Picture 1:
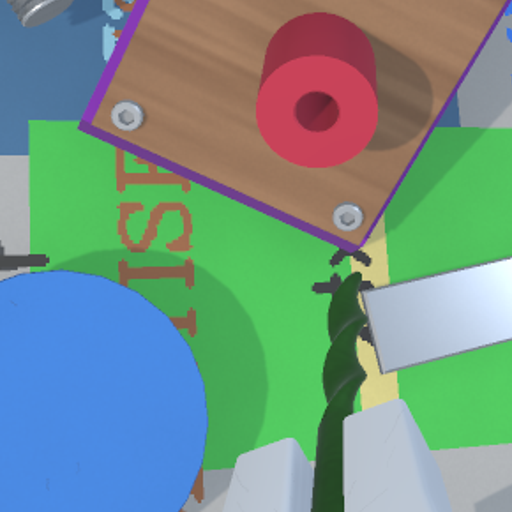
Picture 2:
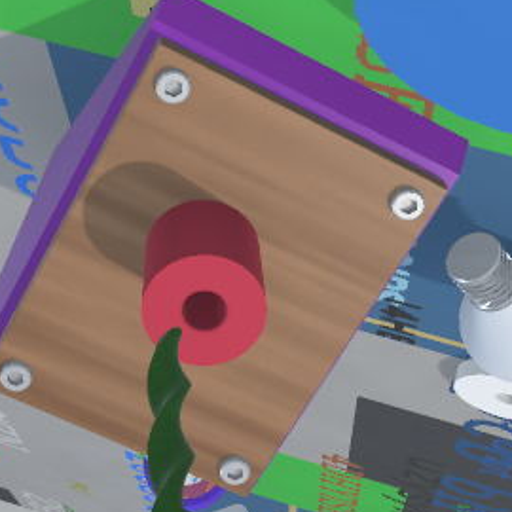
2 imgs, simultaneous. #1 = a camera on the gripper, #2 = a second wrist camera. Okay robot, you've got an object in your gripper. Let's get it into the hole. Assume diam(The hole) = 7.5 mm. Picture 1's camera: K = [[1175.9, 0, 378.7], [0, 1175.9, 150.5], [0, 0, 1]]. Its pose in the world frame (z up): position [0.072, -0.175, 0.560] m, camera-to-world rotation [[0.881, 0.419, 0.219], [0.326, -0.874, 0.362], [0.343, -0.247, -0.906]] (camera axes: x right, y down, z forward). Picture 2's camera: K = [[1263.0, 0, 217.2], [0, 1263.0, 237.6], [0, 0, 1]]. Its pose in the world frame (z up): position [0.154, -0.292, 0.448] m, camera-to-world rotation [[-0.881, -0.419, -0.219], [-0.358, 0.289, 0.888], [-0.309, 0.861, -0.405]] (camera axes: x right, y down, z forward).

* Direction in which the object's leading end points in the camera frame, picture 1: [0.00, -0.36, 0.93]
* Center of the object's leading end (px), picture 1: (349, 286)
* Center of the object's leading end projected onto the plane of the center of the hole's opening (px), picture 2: (170, 237)
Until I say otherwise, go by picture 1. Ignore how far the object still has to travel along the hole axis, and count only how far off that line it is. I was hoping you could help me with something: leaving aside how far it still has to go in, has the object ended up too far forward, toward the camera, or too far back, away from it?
back
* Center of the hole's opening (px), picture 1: (317, 113)
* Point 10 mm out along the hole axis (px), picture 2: (205, 341)
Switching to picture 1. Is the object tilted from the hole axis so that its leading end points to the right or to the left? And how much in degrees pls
Right, 2°
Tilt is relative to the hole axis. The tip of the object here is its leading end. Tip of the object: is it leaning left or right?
Right.
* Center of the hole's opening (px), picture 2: (204, 311)
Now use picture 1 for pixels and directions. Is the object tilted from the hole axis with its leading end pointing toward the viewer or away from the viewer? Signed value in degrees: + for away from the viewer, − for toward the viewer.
4
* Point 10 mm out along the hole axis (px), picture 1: (315, 136)
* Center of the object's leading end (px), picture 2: (168, 342)
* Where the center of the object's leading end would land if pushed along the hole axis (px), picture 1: (349, 184)
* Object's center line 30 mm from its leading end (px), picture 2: (171, 483)
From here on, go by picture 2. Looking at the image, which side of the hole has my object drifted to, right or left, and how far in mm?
Left, 5.5 mm
